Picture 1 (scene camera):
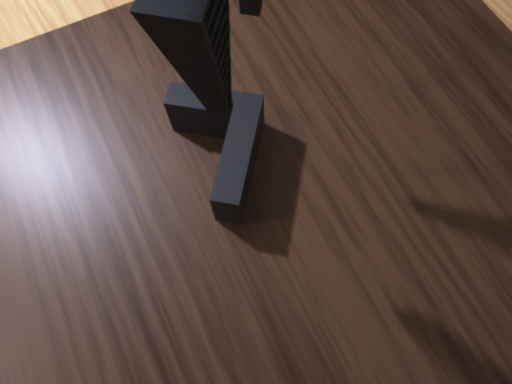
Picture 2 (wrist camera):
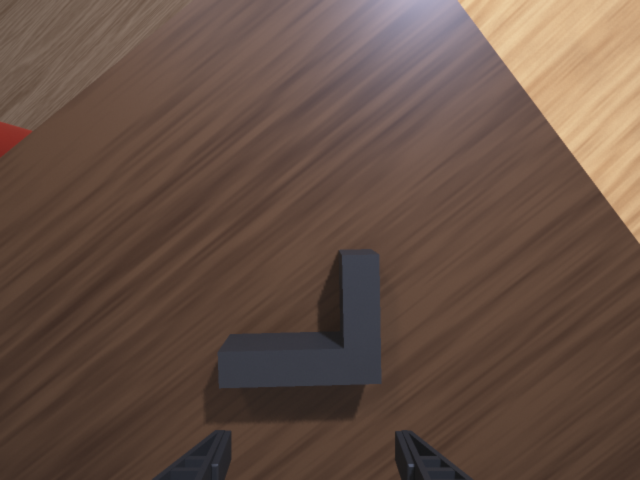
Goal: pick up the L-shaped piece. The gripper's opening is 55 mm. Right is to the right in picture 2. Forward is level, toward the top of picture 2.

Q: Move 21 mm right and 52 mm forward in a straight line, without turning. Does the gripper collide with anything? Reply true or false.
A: false
